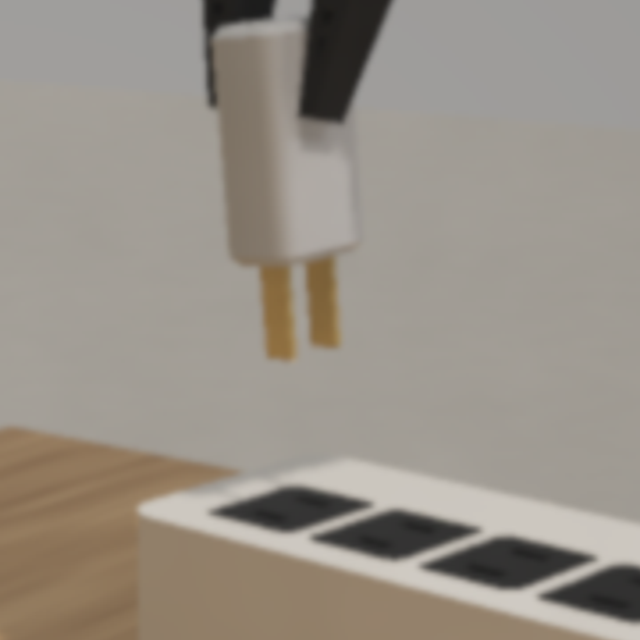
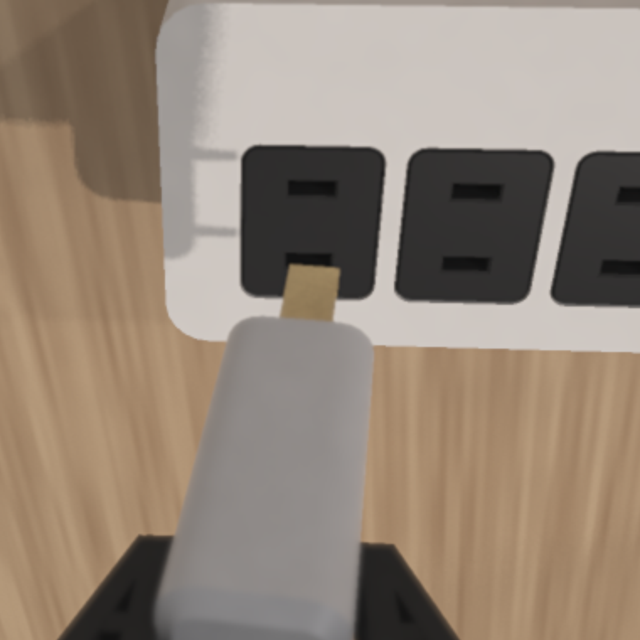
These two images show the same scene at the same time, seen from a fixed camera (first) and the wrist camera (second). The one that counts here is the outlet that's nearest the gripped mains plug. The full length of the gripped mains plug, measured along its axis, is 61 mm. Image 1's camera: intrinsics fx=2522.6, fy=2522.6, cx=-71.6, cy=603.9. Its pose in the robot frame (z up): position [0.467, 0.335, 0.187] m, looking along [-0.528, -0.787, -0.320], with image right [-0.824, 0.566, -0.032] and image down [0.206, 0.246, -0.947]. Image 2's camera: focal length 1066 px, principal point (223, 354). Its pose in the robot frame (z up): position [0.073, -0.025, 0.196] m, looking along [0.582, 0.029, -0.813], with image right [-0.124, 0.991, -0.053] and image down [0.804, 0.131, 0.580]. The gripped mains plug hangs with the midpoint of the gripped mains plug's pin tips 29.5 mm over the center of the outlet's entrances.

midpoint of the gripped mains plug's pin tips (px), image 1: (304, 353)
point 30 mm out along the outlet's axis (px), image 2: (313, 334)
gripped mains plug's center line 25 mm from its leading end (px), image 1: (294, 220)

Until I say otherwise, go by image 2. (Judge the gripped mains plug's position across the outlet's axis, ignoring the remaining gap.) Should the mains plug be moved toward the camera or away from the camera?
away from the camera
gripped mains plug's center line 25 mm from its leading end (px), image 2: (292, 432)
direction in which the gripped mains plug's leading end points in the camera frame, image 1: [0.11, 0.96, 0.25]
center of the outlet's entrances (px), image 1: (291, 508)

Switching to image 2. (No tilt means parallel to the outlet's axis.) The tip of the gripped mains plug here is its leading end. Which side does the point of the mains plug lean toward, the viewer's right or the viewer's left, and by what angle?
The viewer's right, 6°
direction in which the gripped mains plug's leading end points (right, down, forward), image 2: [0.16, -0.58, 0.80]
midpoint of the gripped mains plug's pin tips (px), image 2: (312, 311)
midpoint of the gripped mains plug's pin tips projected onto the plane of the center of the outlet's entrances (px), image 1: (301, 504)
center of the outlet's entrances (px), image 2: (310, 226)
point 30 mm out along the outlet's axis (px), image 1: (293, 354)
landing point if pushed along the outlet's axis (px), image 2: (309, 206)

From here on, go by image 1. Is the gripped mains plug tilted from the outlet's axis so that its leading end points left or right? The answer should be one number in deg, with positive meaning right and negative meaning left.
5

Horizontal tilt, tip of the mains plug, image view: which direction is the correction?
Left
